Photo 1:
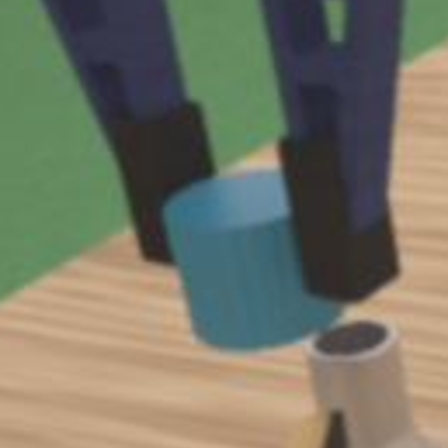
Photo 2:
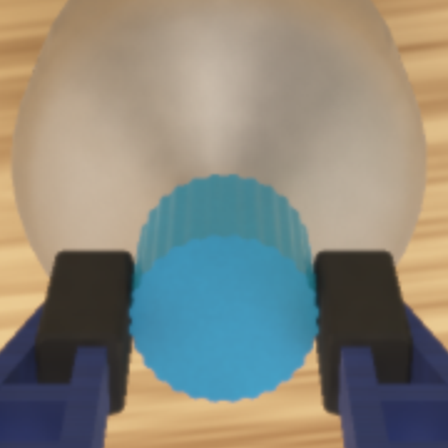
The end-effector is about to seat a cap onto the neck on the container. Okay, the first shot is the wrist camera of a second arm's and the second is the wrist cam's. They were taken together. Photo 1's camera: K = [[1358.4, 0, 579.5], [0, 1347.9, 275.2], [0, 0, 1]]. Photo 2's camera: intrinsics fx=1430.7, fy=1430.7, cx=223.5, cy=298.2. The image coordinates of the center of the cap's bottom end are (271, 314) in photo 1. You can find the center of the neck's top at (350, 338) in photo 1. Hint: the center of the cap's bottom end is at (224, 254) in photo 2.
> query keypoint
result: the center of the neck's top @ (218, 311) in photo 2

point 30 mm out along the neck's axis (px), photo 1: (308, 115)
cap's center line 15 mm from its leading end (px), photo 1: (245, 197)
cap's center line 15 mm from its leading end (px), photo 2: (224, 320)
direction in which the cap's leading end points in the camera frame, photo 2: [0.00, -0.45, 0.89]
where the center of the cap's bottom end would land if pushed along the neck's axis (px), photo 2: (224, 219)
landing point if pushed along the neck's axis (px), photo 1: (285, 380)
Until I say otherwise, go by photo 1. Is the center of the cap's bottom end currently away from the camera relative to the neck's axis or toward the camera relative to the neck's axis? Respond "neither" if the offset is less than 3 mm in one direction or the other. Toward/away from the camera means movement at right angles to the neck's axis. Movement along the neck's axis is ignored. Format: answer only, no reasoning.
toward
